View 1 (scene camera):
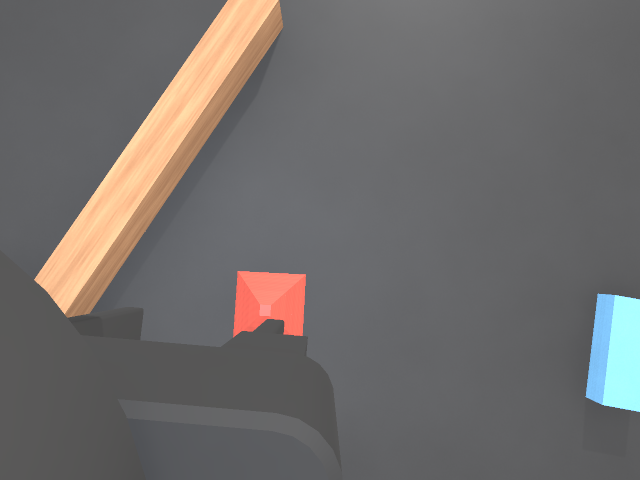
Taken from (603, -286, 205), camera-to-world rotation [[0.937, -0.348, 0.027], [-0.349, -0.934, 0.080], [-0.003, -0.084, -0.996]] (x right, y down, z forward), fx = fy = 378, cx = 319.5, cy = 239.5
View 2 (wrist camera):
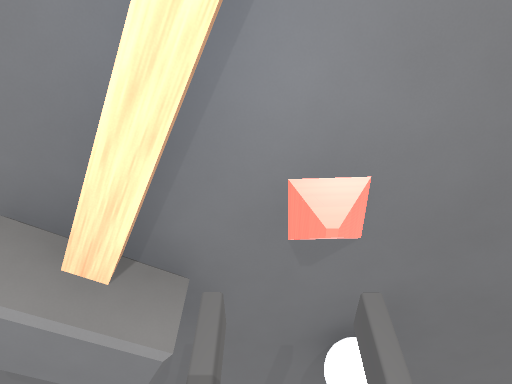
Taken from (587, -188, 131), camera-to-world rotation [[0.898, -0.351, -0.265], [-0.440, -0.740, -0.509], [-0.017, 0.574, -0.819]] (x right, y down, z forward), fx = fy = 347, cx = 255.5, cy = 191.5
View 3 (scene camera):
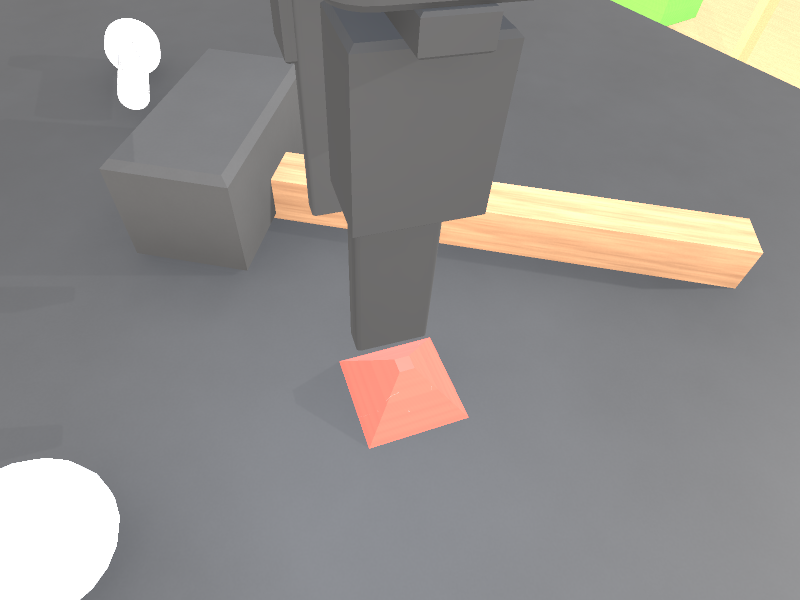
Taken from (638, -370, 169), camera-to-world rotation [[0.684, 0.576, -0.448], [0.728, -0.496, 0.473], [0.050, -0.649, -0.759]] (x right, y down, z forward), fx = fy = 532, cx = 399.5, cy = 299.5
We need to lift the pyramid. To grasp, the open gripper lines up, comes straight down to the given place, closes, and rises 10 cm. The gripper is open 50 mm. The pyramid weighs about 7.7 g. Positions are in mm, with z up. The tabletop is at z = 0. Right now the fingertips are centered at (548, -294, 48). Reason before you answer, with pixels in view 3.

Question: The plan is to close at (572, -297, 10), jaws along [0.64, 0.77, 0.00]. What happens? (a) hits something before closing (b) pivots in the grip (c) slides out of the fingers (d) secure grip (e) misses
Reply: Open fingertips: (328, 382) and (472, 378)
Their height above the table: 10 mm
Way in: clear.
The fingers overlap it by 6 mm from their tips.
They meet a corner or a slope.
That's too steep for friction to hold.
Answer: c
